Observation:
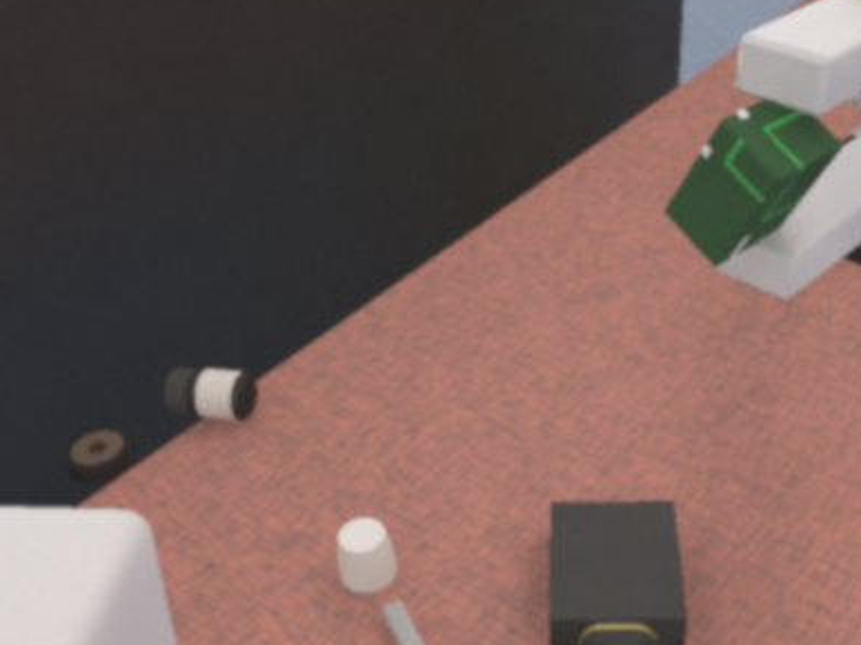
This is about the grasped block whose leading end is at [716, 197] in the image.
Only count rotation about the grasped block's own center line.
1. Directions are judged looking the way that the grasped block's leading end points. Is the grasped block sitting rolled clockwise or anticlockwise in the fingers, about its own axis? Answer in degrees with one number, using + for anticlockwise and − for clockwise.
26

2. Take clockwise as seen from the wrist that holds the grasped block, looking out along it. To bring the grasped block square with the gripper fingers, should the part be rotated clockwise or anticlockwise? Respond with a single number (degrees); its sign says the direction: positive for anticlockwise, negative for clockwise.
-26

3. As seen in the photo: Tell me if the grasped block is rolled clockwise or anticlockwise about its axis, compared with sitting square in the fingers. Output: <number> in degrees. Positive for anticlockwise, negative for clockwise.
-26
